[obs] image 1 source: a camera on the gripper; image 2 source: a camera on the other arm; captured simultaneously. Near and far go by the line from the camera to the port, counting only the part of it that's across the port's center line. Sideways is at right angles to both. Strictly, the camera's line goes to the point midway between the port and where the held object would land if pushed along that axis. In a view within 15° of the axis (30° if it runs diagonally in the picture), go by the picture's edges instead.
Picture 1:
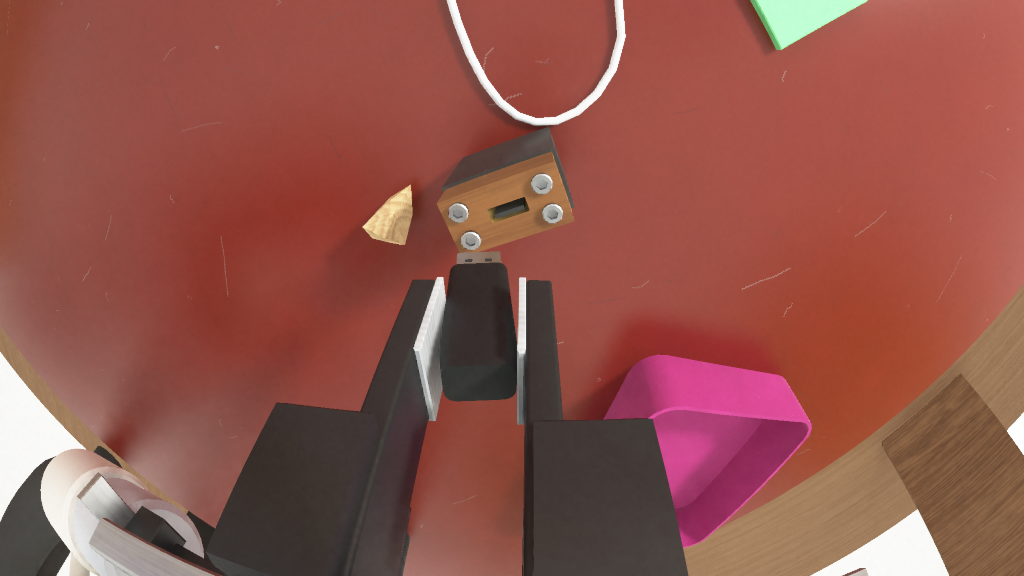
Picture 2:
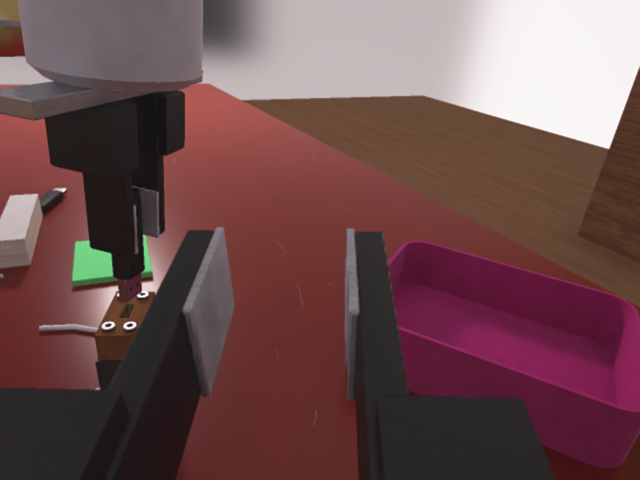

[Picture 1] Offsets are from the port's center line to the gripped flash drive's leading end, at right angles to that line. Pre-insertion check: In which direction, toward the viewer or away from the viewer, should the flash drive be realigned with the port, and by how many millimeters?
Toward the viewer, 10 mm

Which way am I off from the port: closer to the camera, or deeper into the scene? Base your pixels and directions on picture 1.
Deeper into the scene.

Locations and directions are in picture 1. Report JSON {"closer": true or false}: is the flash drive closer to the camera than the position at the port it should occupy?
{"closer": false}

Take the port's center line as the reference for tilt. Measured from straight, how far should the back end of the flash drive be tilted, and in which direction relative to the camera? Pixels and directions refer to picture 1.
3°, away from the camera

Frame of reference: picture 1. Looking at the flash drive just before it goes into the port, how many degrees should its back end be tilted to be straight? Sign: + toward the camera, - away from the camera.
-3°

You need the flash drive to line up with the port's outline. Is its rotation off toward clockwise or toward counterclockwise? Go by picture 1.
It's off toward clockwise.

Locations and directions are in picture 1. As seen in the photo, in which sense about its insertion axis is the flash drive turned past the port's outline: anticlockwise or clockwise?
clockwise

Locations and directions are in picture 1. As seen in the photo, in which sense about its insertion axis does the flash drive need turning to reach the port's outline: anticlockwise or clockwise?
anticlockwise

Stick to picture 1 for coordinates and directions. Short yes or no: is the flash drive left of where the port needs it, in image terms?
Yes

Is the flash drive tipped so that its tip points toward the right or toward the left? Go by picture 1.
Its tip points toward the left.

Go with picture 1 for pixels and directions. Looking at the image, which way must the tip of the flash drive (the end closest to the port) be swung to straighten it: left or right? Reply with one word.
right

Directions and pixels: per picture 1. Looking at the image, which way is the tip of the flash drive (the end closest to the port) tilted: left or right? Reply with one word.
left
